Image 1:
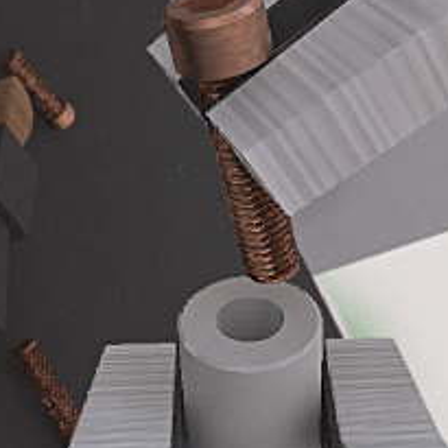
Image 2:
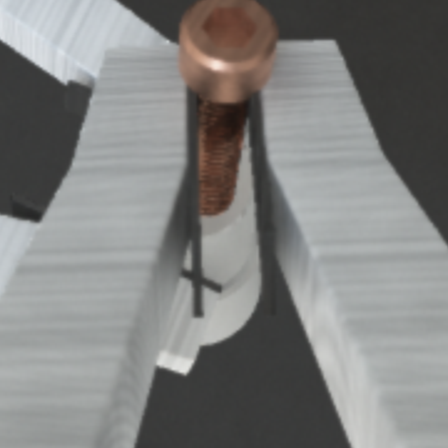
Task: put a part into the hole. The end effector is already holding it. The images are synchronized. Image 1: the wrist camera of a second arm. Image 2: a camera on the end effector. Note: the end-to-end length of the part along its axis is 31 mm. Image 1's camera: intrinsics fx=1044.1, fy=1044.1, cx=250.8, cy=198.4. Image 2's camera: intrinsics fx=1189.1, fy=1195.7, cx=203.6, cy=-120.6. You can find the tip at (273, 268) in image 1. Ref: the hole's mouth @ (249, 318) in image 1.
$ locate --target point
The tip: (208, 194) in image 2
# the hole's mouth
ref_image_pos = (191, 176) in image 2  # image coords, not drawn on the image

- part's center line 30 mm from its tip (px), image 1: (212, 6)
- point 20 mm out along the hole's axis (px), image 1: (244, 156)
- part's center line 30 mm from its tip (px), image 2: (229, 31)
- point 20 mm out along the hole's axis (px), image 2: (187, 102)
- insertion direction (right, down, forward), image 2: [0.01, 0.58, 0.81]
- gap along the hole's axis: 4.1 mm
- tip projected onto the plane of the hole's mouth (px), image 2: (208, 207)
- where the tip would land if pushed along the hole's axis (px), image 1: (273, 298)
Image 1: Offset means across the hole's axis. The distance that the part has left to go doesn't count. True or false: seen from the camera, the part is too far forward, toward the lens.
False
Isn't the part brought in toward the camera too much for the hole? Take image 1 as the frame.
No
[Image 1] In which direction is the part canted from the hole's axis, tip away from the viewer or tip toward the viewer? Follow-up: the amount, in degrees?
toward, 1°
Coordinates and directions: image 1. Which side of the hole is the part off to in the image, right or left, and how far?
Right, 2.6 mm
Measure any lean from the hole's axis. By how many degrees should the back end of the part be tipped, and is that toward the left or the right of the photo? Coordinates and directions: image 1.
10°, toward the right.
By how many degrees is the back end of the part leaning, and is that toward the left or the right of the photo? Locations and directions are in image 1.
10°, toward the left.
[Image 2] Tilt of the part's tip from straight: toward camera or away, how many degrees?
Toward, 9°
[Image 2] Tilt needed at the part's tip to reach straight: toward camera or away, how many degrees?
Away, 9°
